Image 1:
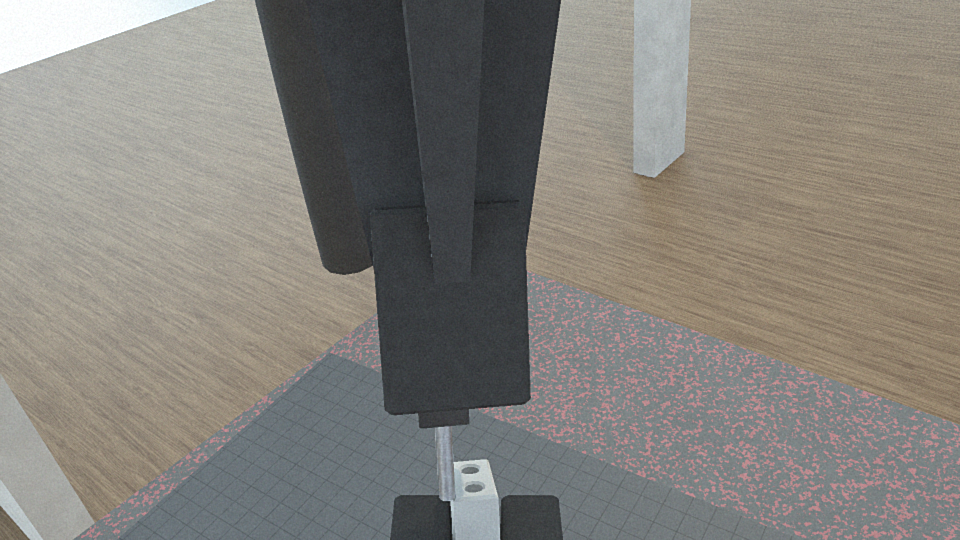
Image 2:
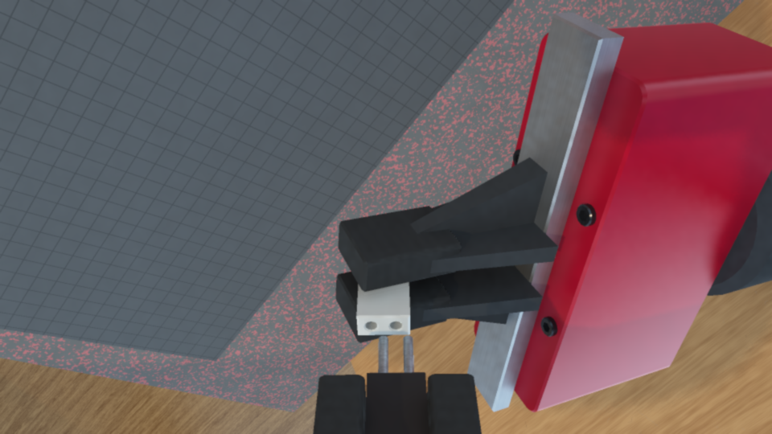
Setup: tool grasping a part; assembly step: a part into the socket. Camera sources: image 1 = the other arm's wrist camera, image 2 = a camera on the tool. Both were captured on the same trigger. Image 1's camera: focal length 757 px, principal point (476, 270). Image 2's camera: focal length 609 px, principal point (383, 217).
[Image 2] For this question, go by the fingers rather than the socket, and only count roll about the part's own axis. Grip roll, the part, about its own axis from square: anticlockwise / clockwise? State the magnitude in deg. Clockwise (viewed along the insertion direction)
0°
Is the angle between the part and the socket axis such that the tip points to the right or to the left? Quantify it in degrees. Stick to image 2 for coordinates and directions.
0°
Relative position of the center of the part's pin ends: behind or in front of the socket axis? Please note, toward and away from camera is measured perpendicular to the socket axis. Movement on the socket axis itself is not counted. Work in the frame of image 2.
Behind
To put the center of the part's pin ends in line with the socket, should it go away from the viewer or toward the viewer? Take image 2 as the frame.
Toward
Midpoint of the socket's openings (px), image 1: (471, 477)
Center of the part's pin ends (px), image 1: (446, 487)
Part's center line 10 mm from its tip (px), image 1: (442, 415)
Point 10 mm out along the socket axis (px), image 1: (468, 407)
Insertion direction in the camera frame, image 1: [0.05, 0.98, 0.21]
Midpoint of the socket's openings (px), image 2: (383, 326)
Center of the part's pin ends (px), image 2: (395, 338)
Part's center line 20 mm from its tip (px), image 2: (396, 423)
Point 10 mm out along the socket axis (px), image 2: (383, 365)
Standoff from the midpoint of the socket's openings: 0 mm
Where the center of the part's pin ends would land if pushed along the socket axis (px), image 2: (395, 338)
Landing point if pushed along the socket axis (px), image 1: (446, 488)
